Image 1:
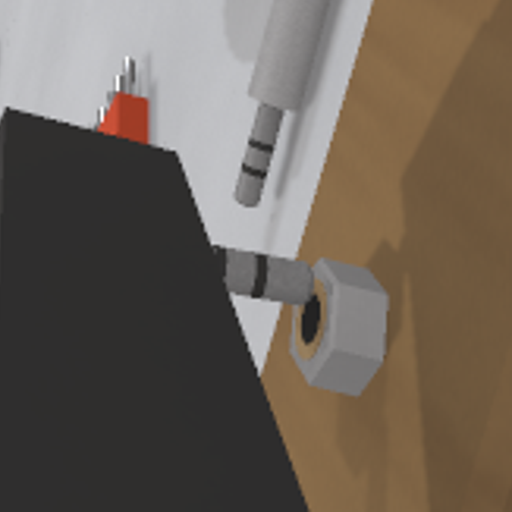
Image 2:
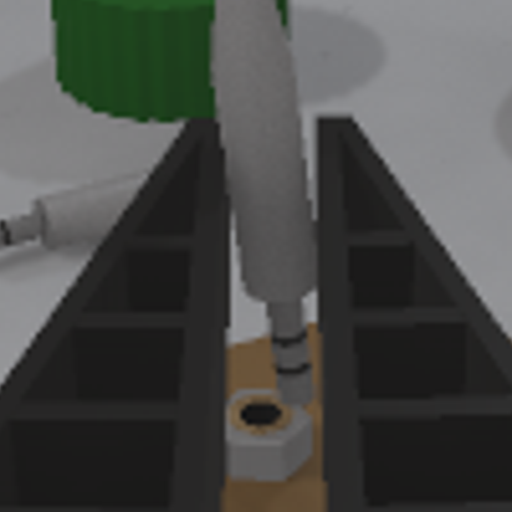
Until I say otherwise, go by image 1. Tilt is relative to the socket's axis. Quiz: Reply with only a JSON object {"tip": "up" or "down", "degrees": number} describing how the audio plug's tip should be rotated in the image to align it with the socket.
{"tip": "down", "degrees": 3}
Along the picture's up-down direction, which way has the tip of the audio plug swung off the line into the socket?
Upward
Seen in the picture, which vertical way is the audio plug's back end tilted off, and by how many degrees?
Down, 3°
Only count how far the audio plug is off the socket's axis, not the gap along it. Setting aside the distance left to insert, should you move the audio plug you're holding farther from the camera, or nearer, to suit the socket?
Farther
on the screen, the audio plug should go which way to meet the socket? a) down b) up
a
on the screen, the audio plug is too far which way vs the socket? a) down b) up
b
